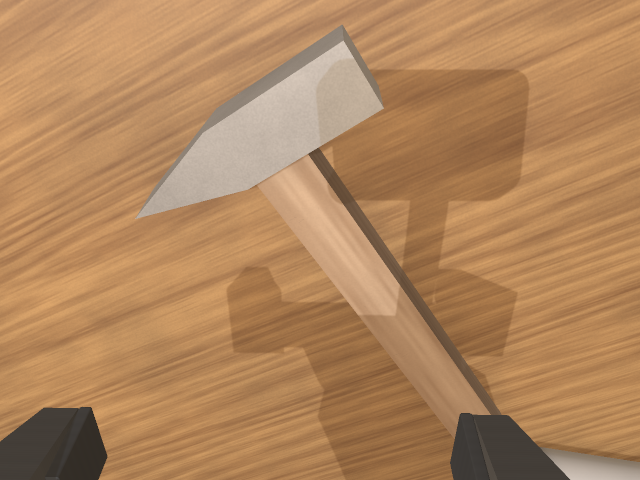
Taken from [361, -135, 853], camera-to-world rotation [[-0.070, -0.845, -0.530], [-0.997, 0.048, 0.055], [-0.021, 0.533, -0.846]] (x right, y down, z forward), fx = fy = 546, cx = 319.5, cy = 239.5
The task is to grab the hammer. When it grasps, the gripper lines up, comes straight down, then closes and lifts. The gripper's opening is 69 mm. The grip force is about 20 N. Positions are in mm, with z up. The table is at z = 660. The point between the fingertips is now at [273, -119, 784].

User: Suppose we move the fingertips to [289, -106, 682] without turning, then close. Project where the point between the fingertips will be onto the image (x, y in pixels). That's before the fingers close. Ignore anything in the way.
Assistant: [259, 152]

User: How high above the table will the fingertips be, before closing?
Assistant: 22 mm

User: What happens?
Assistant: It's held firmly, and lifts cleanly.
